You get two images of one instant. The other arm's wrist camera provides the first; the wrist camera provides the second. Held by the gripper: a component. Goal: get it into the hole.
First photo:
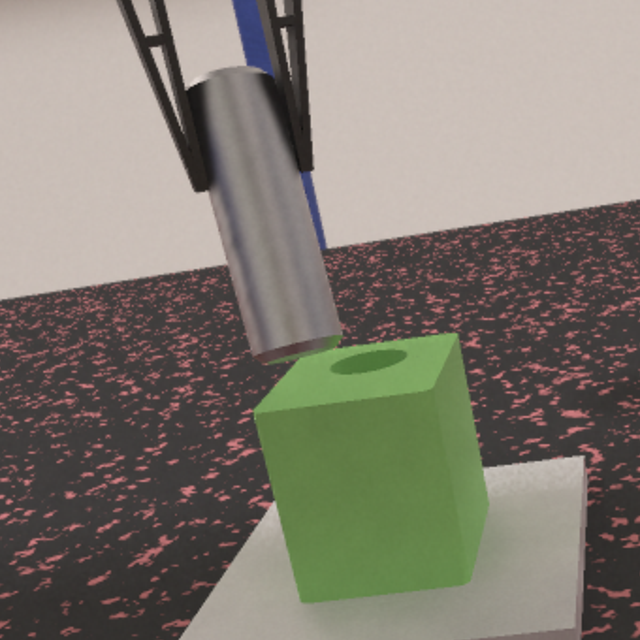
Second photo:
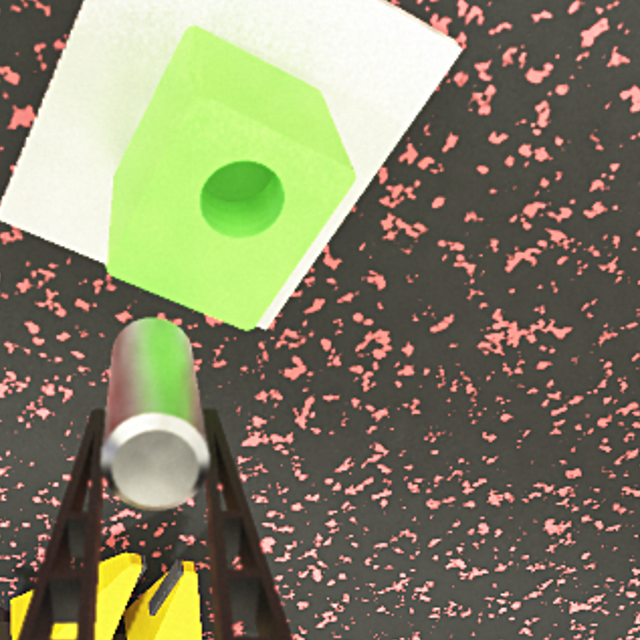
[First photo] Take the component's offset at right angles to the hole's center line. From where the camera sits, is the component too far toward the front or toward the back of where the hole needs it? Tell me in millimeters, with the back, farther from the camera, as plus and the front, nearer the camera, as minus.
-36.6 mm
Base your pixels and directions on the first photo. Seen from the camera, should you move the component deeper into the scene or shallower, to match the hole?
Deeper
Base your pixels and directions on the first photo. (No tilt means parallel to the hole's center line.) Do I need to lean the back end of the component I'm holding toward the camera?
Yes.
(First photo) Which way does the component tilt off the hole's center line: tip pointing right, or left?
right
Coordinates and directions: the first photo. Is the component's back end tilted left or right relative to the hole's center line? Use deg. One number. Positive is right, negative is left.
-2
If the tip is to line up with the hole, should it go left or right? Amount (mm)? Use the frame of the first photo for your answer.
right, 14.5 mm
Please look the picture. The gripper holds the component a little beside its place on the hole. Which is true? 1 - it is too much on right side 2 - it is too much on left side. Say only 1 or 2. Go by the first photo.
2
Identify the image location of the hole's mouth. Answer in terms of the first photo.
(368, 361)
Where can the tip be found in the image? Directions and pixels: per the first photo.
(300, 355)
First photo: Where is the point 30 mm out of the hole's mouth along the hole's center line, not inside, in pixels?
(343, 242)
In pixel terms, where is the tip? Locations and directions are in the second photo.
(152, 353)
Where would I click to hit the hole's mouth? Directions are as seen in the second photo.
(242, 200)
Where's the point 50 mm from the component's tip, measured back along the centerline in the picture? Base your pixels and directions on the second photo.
(154, 444)
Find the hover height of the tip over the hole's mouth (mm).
13.7 mm
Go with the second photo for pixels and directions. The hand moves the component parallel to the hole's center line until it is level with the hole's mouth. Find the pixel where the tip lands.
(152, 320)
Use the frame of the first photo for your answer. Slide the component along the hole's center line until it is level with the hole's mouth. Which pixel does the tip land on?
(315, 415)
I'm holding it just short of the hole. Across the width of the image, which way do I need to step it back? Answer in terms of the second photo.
To the right.
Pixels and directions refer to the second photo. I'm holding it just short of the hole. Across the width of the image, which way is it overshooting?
To the left.
